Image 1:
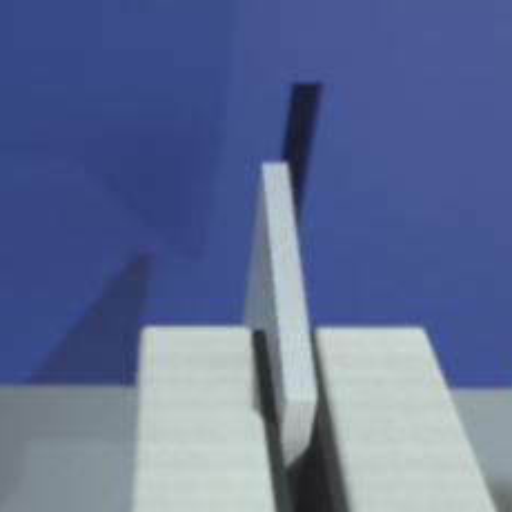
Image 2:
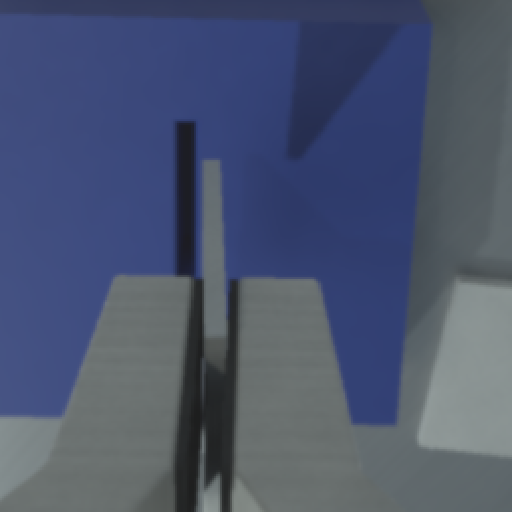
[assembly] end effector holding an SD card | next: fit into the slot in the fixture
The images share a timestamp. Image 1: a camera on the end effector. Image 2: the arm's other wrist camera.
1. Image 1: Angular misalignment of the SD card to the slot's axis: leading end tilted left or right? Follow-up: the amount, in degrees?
Right, 2 deg
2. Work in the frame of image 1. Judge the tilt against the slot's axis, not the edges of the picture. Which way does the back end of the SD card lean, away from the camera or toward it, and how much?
Toward the camera, 5 degrees.
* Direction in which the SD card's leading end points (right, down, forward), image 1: [0.08, -0.69, 0.72]
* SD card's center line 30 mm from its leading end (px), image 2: [214, 419]
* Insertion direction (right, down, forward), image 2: [0.01, -0.34, 0.94]
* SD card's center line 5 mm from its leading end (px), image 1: [262, 308]
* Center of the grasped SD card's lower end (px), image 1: [259, 277]
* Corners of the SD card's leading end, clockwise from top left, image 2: [202, 159], [219, 159], [218, 318], [202, 319]
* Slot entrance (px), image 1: [288, 196]
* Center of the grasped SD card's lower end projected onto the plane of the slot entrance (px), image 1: [249, 206]
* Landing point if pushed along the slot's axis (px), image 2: [214, 198]
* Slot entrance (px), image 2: [186, 204]
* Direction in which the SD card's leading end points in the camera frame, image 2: [-0.05, -0.41, 0.91]
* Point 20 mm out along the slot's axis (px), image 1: [313, 327]
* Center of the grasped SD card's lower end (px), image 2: [210, 242]
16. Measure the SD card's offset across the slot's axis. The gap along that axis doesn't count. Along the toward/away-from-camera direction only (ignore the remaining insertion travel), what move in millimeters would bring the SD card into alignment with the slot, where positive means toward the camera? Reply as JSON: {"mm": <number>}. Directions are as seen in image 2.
{"mm": -1.5}
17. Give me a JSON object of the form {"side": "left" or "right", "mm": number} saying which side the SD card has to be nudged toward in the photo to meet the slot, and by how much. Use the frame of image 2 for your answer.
{"side": "left", "mm": 3.7}
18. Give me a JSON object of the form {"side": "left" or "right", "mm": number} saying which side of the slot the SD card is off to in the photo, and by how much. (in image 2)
{"side": "right", "mm": 3.7}
